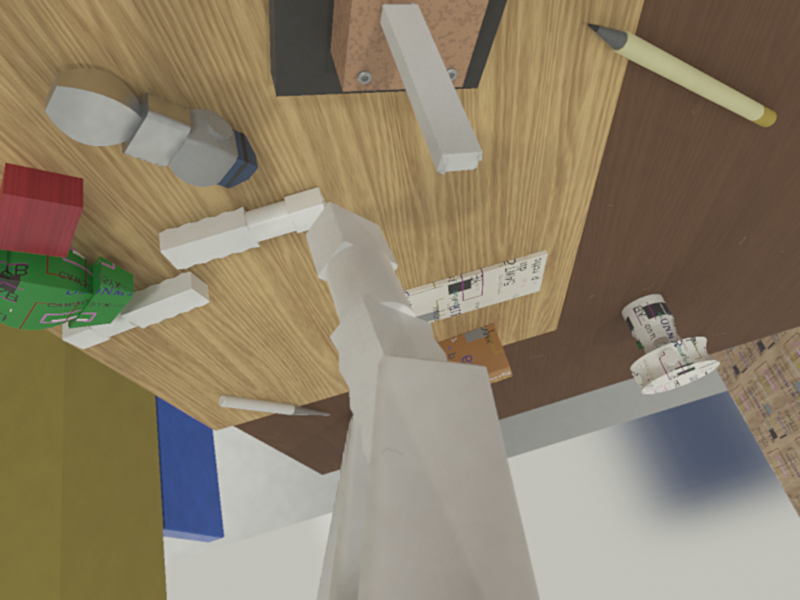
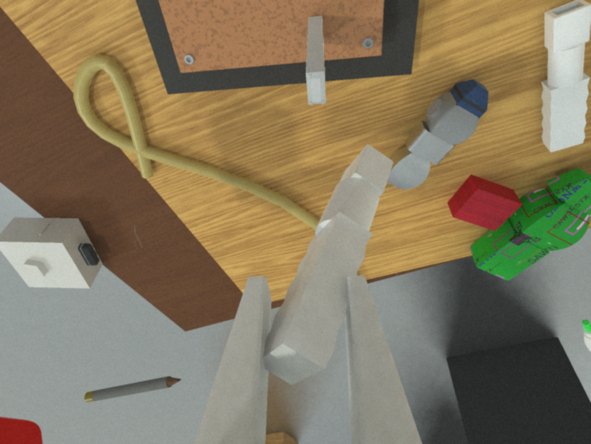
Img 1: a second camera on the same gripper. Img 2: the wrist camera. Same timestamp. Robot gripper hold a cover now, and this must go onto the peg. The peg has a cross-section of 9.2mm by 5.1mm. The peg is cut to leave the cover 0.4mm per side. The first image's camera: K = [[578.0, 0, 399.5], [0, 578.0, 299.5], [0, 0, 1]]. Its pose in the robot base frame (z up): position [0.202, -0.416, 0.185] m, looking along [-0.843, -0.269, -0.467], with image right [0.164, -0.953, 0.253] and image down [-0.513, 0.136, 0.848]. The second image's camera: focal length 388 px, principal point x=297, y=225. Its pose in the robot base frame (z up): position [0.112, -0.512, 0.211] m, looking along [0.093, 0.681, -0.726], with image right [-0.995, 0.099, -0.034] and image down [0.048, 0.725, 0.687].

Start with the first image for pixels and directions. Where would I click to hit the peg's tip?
x=461, y=166
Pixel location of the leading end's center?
x=342, y=230
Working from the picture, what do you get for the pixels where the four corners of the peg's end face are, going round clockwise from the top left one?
x=444, y=159, x=483, y=156, x=477, y=172, x=439, y=175
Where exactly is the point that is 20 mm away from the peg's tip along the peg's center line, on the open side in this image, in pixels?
x=492, y=241
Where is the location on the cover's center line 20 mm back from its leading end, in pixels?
x=364, y=286
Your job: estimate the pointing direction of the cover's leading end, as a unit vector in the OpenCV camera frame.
[-0.29, -0.64, 0.71]
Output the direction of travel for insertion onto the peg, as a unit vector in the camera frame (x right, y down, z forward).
[-0.25, -0.85, 0.47]
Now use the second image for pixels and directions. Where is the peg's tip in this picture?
x=316, y=90
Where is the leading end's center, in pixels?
x=368, y=166
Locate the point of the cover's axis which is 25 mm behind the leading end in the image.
x=347, y=219
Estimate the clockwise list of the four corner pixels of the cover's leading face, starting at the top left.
x=367, y=143, x=394, y=161, x=368, y=188, x=344, y=171
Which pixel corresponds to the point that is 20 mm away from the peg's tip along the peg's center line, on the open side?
x=316, y=126
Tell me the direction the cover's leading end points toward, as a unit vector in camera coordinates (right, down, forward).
[0.35, -0.67, 0.65]
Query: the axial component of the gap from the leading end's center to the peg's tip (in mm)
3
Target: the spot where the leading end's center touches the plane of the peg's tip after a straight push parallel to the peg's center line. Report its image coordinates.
x=367, y=162
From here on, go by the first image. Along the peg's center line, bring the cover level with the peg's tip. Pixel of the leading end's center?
x=340, y=221
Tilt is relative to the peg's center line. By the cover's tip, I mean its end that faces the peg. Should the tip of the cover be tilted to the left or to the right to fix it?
The tip should be tilted to the right.
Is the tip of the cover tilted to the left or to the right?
The tip is tilted to the left.
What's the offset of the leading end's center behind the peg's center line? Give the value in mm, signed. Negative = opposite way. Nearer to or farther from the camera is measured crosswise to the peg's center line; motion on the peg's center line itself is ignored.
5
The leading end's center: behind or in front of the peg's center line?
Behind
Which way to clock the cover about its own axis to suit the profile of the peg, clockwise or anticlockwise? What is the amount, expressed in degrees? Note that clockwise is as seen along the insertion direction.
33 degrees anticlockwise
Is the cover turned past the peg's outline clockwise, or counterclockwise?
clockwise
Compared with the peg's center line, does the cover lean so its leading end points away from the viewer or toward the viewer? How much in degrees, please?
18 degrees away
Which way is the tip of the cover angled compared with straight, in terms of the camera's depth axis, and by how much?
Away from the camera, 18°
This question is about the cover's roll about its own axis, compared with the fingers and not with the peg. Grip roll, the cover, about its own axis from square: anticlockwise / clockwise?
Clockwise
